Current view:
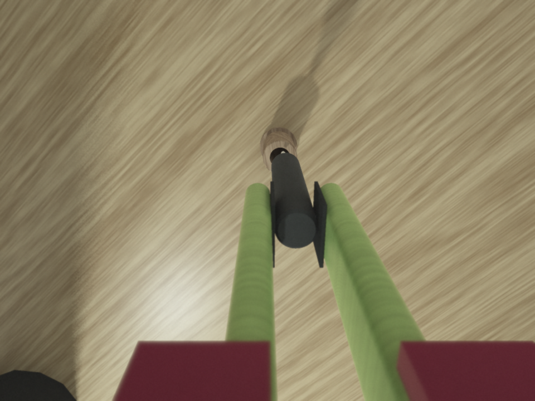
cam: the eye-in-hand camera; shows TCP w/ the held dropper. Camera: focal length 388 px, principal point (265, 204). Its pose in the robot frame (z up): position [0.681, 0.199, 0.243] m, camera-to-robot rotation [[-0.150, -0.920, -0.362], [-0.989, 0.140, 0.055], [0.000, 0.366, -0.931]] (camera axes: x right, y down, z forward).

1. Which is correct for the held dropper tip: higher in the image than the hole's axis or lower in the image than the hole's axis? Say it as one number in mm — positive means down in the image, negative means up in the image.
-3.4

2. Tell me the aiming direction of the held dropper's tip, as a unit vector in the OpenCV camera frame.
[0.00, -0.37, 0.93]

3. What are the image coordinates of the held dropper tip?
(283, 153)

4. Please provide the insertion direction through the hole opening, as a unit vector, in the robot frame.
[0.00, 0.00, -1.00]

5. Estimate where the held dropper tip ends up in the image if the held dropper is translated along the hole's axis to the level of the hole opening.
(282, 151)

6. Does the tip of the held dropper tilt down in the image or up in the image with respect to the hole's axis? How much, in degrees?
0 degrees

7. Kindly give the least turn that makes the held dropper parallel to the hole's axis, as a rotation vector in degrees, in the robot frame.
[0, 0, 0]

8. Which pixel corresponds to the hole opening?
(280, 157)

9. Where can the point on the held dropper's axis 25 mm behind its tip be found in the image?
(285, 165)
